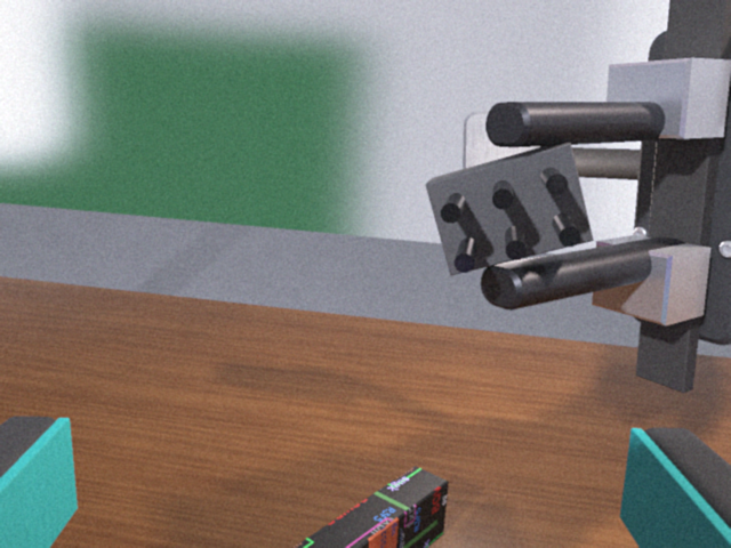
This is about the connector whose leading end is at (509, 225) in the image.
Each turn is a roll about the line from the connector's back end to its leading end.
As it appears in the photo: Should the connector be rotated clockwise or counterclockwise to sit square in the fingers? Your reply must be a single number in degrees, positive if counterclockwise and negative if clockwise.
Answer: -16.2
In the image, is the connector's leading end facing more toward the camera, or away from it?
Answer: Toward
